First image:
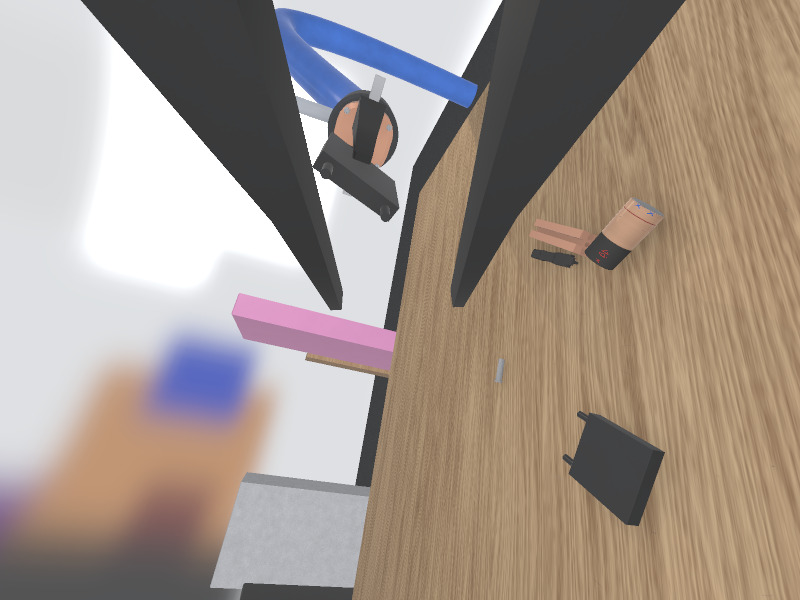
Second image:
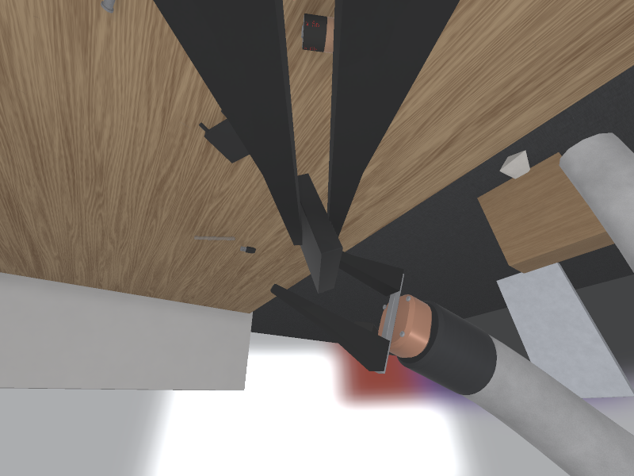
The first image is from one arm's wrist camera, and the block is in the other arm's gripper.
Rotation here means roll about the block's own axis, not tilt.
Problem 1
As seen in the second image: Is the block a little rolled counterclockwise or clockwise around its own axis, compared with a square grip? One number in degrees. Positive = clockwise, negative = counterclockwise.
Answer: -18.0

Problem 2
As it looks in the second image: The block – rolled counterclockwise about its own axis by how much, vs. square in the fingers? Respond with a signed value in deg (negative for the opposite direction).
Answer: 18.0

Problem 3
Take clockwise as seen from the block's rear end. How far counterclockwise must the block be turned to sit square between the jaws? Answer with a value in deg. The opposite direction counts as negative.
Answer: -18.0
